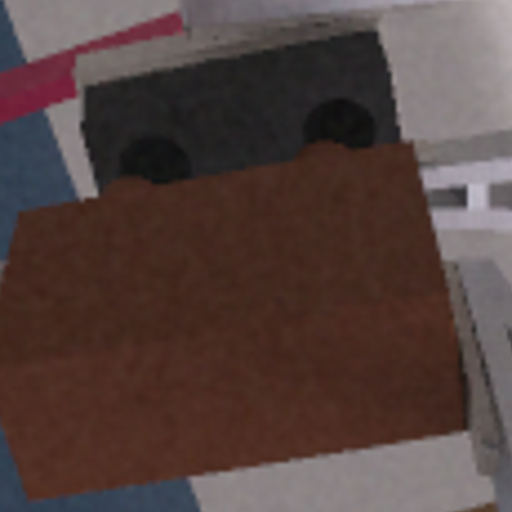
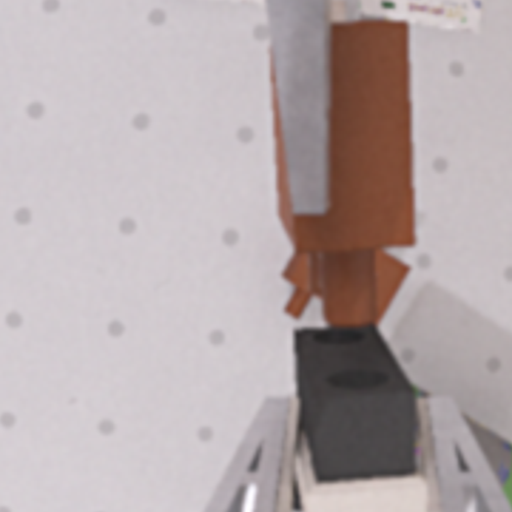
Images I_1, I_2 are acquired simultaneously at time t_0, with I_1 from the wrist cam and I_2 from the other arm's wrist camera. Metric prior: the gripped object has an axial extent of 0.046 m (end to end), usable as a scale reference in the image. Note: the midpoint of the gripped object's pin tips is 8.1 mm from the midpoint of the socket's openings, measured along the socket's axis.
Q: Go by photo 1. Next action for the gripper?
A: Shift the gripped object 2.8 mm to the right and 0.8 mm nearer to the camera. Then guide it straight in.

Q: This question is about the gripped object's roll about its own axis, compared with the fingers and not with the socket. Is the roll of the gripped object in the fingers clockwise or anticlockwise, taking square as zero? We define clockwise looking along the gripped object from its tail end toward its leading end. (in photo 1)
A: anticlockwise
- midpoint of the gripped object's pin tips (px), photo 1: (227, 187)
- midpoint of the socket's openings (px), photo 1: (246, 152)
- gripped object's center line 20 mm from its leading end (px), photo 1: (227, 269)
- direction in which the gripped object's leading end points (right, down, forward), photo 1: [0.01, -0.53, 0.85]
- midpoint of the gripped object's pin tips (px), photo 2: (341, 306)
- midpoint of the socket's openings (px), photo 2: (347, 356)
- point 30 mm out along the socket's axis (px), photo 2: (342, 179)
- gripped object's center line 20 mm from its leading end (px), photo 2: (335, 188)
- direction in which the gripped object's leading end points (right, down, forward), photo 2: [0.04, 0.95, 0.32]
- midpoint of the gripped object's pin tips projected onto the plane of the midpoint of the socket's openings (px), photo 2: (342, 351)
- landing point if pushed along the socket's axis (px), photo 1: (225, 159)
